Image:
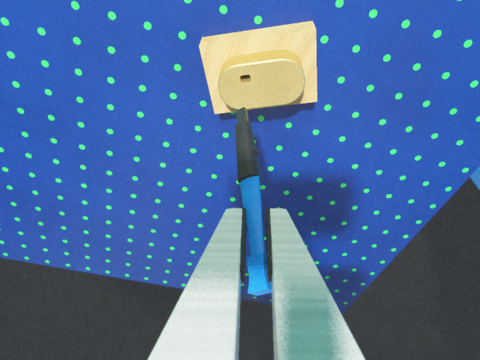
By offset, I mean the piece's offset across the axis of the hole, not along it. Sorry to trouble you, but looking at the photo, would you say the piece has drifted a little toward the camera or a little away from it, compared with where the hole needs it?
away

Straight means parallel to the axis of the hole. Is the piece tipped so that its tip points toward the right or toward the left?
Its tip points toward the left.

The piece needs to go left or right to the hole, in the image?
Right

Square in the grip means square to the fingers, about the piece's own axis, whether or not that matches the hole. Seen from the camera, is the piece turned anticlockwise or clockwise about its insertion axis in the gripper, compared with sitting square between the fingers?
Anticlockwise

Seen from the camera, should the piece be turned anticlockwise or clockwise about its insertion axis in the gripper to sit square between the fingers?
Clockwise

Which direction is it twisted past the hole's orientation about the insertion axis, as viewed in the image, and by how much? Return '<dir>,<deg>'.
counterclockwise,24

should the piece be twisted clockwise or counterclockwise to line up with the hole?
clockwise

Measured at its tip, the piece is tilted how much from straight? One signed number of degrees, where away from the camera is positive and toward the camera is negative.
-18°

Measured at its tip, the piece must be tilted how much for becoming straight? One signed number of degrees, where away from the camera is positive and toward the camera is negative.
+18°

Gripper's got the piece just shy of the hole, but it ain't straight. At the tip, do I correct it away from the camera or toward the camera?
Away
